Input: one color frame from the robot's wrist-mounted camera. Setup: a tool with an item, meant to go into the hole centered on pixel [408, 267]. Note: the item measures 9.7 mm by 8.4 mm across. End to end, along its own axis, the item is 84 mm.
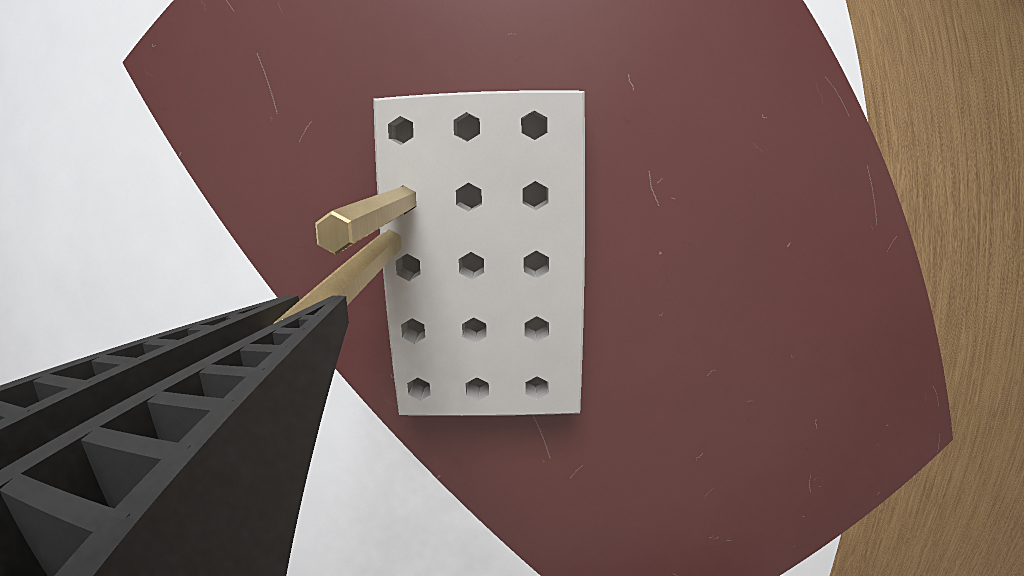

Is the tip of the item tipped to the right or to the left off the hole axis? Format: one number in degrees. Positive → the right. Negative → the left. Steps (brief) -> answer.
Tip at (390, 241)
50 mm back along its center line: (340, 287)
If it were straight, that would be at (346, 275)
The difference has a component of 7.0 px to the left
At about 3.46 px/mm, that's 7.0 / 3.46 = 2.0 mm
Its tail end leans asin(2.0 / 50) = 2° that way, so its tip points to the right
So: 2
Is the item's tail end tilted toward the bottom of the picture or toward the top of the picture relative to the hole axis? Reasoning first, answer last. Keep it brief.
Tip at (390, 241)
50 mm back along its center line: (340, 287)
If it were straight, that would be at (346, 275)
The difference has a component of 11.9 px toward the bottom of the picture
At about 3.63 px/mm, that's 11.9 / 3.63 = 3.3 mm
Its tail end leans asin(3.3 / 50) = 4° that way, so its tip points toward the top of the picture
So: down
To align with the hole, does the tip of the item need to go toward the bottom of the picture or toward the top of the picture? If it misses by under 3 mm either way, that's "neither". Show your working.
Tip at (390, 241), hole at (408, 267)
Gap along the axis ≈ 0.4 mm
Pushed straight in, it lands at (390, 241)
Its miss has a component of 26.4 px toward the top of the picture
Scale that way ≈ 2.69 px/mm
Offset = 26.4 / 2.69 = 9.8 mm
So: down
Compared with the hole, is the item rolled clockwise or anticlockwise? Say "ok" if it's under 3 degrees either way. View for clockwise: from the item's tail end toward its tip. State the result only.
ok
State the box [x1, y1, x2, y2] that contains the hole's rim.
[395, 254, 420, 280]
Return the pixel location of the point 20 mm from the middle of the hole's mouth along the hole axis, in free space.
(395, 281)
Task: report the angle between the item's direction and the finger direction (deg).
5
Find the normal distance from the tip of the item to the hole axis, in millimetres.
11.5
